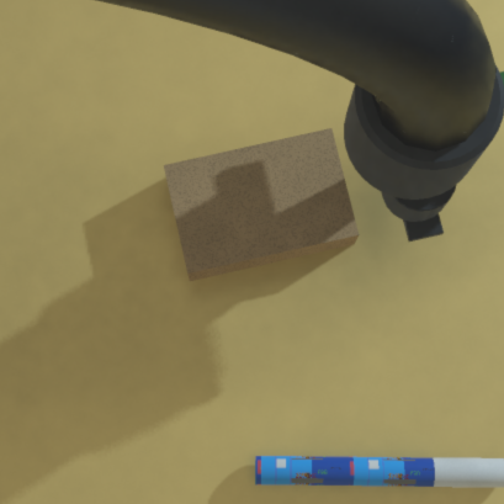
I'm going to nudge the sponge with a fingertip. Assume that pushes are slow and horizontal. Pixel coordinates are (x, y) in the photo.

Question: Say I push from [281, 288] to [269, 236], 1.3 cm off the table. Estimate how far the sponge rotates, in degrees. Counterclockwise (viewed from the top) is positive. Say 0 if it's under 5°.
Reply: 0

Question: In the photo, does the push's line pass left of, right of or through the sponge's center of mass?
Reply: Through it

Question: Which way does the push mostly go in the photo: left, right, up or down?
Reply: up
